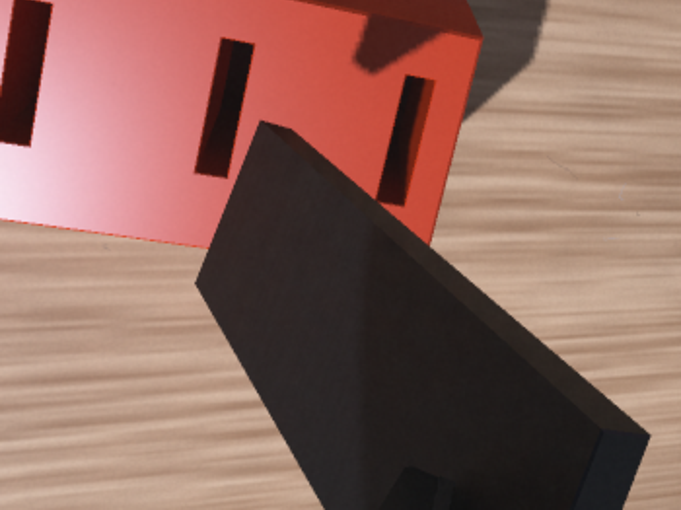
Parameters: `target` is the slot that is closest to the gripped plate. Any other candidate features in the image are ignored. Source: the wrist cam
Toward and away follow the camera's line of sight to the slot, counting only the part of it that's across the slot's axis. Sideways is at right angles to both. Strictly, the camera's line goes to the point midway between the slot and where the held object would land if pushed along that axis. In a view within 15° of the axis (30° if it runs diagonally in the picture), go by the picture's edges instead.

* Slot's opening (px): (224, 109)
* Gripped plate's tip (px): (243, 204)
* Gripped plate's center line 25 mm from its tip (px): (297, 270)
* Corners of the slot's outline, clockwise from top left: (221, 37), (254, 44), (227, 177), (194, 172)

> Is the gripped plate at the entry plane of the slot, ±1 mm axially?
No
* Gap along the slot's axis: 38 mm
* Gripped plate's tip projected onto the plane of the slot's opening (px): (266, 115)
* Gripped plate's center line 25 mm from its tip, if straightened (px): (220, 294)

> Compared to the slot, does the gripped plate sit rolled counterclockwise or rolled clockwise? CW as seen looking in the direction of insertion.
Clockwise

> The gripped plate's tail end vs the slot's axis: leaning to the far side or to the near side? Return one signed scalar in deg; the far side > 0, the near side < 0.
-10
